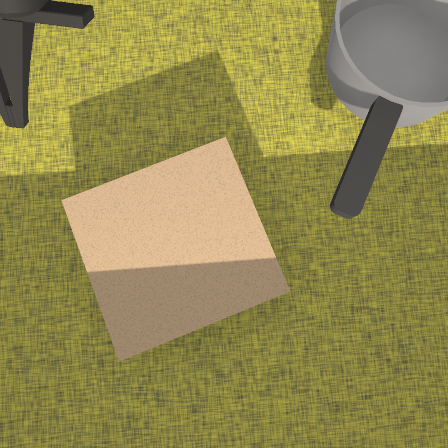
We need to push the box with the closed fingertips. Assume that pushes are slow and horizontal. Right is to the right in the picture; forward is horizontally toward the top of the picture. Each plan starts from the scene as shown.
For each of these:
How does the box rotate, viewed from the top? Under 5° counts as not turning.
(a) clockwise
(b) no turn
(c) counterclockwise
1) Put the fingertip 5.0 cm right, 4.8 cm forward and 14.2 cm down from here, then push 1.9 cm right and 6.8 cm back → b
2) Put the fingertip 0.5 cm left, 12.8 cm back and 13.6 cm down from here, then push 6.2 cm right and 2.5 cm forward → c
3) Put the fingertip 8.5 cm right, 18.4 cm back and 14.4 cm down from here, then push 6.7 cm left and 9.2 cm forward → a
